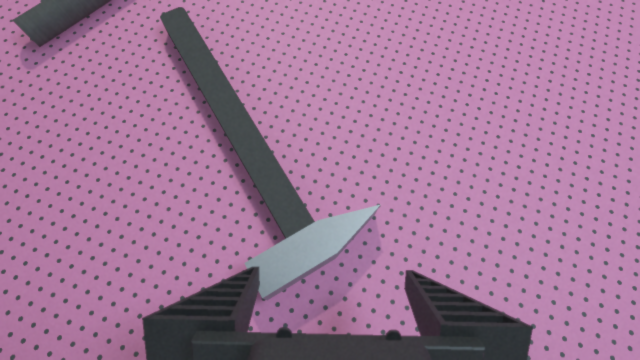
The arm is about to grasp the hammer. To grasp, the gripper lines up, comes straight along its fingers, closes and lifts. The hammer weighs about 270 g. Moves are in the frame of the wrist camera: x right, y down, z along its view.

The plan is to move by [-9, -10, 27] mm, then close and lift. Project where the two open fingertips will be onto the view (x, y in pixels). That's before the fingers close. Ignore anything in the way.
[250, 242] and [375, 245]

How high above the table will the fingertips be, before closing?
29 mm

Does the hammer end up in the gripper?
No
